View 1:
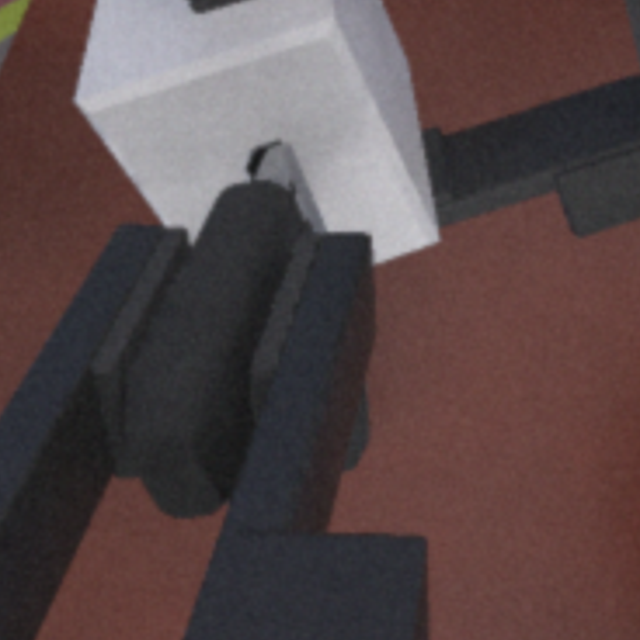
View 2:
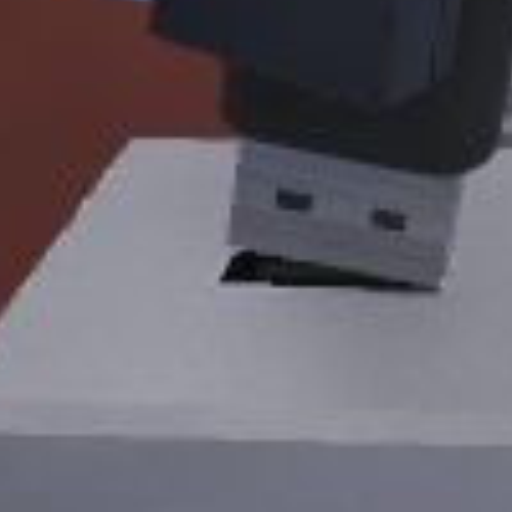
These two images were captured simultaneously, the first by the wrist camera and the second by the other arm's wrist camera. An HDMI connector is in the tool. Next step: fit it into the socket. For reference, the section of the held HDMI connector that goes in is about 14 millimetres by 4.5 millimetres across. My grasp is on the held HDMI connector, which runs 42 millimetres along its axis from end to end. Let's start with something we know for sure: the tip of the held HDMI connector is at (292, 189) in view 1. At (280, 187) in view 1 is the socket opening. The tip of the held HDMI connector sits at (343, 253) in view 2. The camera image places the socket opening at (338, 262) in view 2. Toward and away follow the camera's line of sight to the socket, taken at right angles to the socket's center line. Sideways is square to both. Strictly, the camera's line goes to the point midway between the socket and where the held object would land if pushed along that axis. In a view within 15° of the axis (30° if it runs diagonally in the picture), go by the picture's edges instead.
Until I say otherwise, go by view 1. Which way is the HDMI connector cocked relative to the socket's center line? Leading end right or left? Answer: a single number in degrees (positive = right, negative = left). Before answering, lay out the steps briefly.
Leading end at (292, 189)
30 mm back along its center line: (216, 374)
If it were straight, that would be at (299, 392)
The difference has a component of 82.7 px left
At about 10.4 px/mm, that's 82.7 / 10.4 = 8.0 mm
Its rear end leans asin(8.0 / 30) = 15° that way, so its leading end points right
Answer: 15
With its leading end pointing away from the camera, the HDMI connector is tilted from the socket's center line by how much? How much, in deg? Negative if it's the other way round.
6
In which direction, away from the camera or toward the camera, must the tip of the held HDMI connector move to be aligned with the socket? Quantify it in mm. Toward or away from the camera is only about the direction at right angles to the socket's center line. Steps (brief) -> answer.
View 1: leading end at (292, 189), socket at (280, 187)
View 2: leading end at (343, 253), socket at (338, 262)
Let g be the gap along the axis, d the offset away from view 1's camera, and s the offset to the right in view 1
s ≈ 1.5 mm
In view 1 it looks 0.3 mm out along the axis: 0.7 g + 0.72 d - 0.01 s = 0.3
In view 2 it looks 0.4 mm across the axis (right is positive): -0.74 d - 0.67 s = 0.4
Solving: g = 2.4 mm, d = -1.9 mm
Answer: away, 1.9 mm
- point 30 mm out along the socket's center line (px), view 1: (284, 385)
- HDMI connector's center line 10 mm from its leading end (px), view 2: (363, 118)
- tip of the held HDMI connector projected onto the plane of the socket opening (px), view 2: (347, 282)
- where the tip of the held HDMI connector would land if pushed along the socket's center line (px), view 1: (292, 175)
